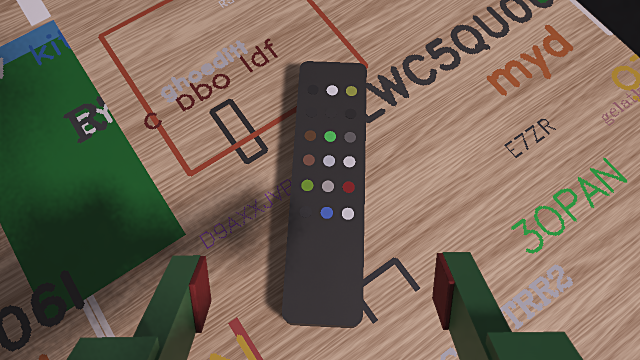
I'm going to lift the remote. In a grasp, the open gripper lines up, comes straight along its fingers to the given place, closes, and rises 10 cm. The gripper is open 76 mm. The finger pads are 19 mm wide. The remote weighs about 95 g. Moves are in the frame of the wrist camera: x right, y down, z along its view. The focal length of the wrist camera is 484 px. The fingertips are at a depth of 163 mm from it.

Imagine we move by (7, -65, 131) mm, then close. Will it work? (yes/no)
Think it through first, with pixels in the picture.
Open fingertips: (269, 127) and (394, 126)
Their height above the table: 17 mm
Way in: clear.
The fingers overlap it by 10 mm from their tips.
Width at the pads: 43 mm
Once gripped, the pads press on it about 5° from head-on.
Weight: about 95 g
Center of mass: (328, 185)
The pads can hold that.
Answer: yes

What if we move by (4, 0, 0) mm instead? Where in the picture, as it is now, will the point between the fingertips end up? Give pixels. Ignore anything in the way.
(333, 276)

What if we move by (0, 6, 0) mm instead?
(321, 293)

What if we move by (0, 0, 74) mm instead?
(321, 246)

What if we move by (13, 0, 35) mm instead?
(353, 259)

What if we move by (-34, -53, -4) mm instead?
(217, 117)

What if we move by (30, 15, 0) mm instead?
(410, 322)
